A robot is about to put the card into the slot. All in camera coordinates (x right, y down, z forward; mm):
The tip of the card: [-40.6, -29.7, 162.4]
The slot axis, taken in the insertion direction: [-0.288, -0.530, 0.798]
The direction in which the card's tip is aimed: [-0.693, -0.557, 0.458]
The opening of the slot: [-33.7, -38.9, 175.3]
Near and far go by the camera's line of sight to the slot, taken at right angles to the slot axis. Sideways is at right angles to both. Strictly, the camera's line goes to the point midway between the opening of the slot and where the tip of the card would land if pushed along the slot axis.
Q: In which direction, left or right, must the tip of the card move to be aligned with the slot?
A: right

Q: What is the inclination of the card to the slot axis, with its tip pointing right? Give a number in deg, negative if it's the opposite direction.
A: -25.2

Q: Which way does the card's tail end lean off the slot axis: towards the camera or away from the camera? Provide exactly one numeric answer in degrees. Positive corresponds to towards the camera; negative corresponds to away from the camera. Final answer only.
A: -18.2
